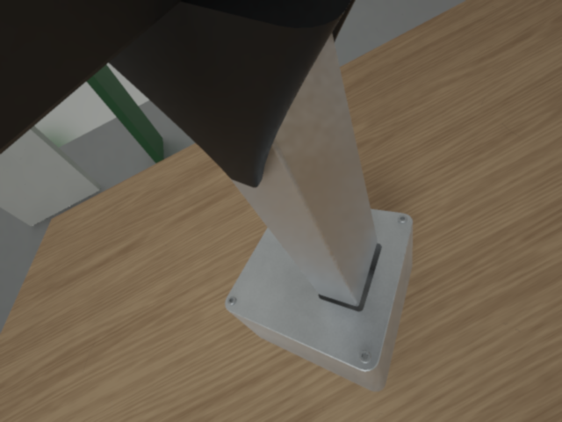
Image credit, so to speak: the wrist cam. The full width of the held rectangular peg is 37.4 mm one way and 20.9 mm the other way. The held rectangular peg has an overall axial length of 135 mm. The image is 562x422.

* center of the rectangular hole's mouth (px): (350, 270)
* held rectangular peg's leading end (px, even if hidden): (348, 266)
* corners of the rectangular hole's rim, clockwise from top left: (341, 236), (382, 244), (362, 313), (316, 297)
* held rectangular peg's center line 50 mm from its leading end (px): (324, 212)
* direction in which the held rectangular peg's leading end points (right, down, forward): [0.37, 0.57, 0.73]
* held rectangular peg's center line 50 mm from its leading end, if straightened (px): (329, 203)
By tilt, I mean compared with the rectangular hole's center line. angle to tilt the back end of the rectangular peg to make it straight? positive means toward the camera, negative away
-4.4°
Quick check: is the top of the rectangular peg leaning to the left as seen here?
Yes.
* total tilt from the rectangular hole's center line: 5.3°
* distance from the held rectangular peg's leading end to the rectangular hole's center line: 0.4 mm
